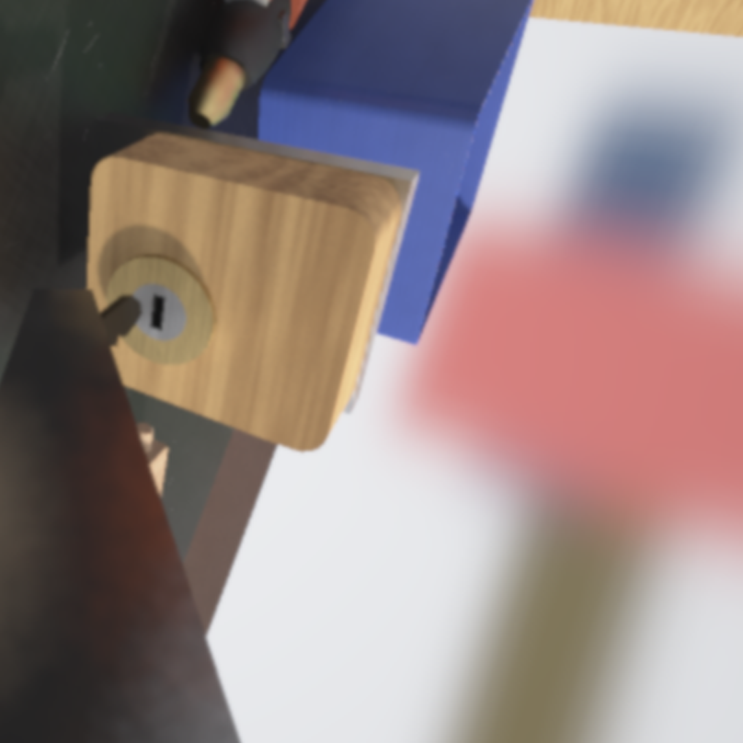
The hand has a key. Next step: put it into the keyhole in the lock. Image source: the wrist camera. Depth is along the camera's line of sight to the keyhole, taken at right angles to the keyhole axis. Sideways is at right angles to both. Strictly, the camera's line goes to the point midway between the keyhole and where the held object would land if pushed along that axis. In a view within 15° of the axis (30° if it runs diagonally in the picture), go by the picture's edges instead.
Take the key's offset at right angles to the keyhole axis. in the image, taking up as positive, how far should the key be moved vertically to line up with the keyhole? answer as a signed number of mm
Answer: -4.1 mm

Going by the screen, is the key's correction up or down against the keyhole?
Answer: The correction is down on the screen.

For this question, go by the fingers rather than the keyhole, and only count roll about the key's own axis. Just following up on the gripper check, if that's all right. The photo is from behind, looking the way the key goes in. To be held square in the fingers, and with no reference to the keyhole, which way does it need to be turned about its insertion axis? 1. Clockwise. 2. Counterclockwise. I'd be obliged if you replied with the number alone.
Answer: 1

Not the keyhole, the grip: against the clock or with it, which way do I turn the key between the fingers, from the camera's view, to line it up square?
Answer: with

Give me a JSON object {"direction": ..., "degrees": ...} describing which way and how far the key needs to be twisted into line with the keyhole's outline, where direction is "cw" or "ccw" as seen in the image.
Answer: {"direction": "cw", "degrees": 13.3}

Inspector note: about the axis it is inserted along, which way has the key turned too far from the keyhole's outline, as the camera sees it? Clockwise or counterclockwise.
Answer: counterclockwise

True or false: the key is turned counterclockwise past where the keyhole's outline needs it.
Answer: True
